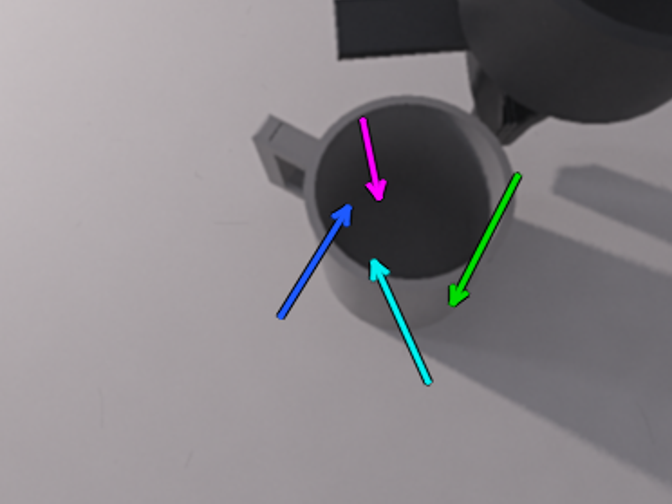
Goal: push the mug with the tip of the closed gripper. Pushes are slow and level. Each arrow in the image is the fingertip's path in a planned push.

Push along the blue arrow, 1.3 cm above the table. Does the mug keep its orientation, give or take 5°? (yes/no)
no

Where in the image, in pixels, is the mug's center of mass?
(389, 221)

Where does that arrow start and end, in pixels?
From (280, 316) to (347, 207)
